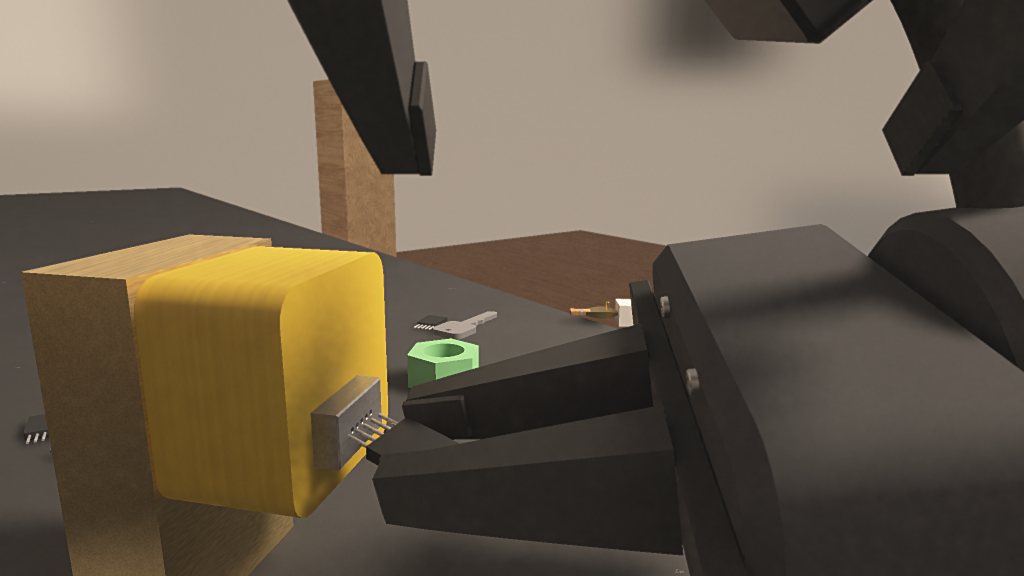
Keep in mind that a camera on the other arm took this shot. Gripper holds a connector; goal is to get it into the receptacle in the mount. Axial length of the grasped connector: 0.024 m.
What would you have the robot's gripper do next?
Swing the connector's tail end 17 degrees toward the top of the picture and 12 degrees further from the camera, pivoting on its leading end. Turn it 9 degrees clockwise, as seen from its tail end. Move the connector 0.9 mm toward the top of the picture and 2.8 mm further from the camera. Then push it straight in.

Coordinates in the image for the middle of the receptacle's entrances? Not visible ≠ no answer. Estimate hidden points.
(361, 421)

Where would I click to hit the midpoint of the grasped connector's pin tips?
(364, 425)

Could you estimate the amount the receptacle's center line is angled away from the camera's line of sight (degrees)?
66

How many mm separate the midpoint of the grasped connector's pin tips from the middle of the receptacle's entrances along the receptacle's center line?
2.0 mm

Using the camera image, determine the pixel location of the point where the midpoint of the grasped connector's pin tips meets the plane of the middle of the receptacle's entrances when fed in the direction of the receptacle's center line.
(356, 424)

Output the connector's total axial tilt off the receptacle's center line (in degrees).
21
